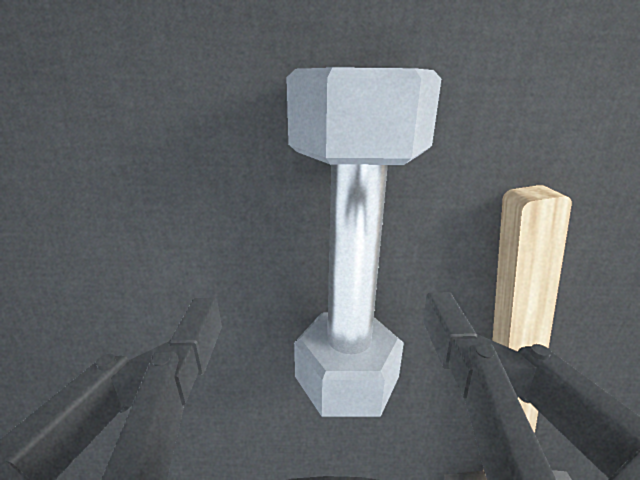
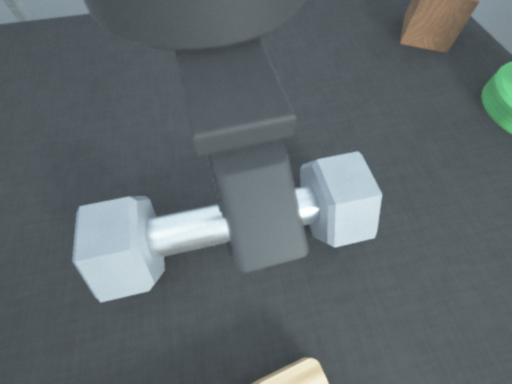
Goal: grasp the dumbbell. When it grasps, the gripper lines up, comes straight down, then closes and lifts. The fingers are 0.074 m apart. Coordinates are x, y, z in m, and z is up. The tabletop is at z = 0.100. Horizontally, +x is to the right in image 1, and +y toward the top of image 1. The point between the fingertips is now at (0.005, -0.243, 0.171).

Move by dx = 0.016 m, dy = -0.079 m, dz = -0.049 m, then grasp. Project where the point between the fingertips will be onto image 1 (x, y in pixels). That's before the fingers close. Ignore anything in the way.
(347, 369)

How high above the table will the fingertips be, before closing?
0.022 m

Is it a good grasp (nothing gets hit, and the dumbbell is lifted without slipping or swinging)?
No.

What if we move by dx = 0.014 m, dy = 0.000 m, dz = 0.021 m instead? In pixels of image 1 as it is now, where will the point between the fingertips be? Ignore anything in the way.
(369, 352)

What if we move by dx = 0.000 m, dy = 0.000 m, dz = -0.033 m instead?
(321, 265)

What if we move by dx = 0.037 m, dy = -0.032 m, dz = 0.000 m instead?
(414, 374)

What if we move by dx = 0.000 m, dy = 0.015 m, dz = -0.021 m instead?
(321, 247)
